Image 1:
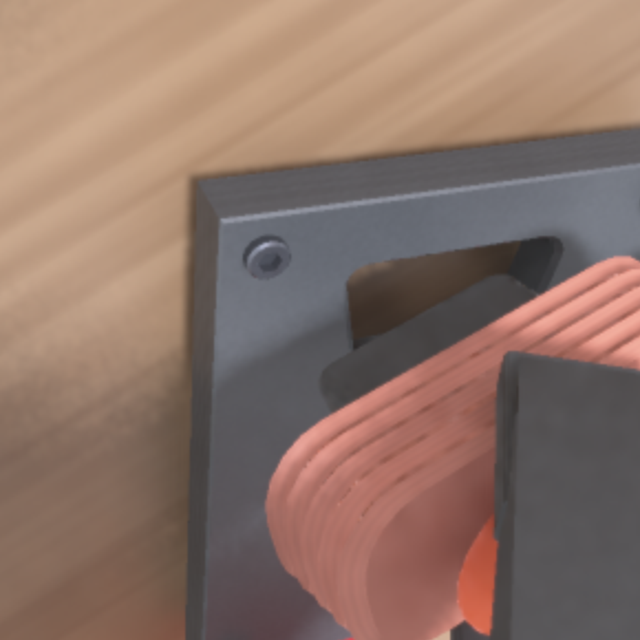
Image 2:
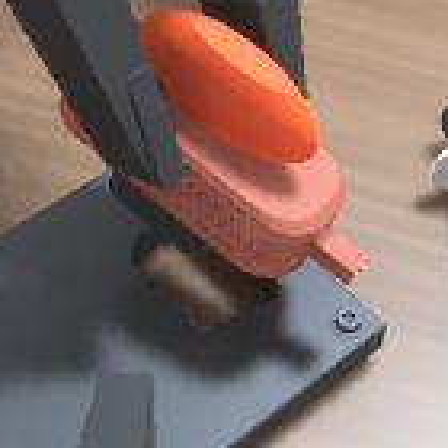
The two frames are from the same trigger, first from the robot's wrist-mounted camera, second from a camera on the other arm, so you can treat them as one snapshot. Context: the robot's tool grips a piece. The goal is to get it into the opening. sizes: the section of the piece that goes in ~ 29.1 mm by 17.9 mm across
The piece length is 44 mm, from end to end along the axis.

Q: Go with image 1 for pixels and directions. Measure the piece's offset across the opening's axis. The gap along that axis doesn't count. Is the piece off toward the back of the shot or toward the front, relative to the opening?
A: Toward the front

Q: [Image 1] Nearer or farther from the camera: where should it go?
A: farther

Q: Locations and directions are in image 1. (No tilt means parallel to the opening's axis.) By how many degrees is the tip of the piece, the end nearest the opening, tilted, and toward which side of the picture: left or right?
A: 14.4° to the left

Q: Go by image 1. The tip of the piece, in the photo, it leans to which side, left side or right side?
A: left

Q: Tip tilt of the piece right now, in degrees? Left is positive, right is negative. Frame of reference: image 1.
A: +14.4°

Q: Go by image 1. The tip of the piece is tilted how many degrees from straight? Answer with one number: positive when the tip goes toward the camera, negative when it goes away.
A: -4.1°

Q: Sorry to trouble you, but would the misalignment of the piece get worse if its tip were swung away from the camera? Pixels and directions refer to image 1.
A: Yes

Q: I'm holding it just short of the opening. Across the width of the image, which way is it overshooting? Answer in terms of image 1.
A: To the left.

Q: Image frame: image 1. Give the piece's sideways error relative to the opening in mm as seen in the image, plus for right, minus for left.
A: -7.4 mm

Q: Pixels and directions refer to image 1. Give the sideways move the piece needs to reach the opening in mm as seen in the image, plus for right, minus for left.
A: +7.4 mm

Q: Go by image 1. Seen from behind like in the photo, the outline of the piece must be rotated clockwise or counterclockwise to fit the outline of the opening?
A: clockwise

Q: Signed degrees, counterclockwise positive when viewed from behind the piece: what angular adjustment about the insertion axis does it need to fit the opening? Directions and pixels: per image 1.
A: -12.7
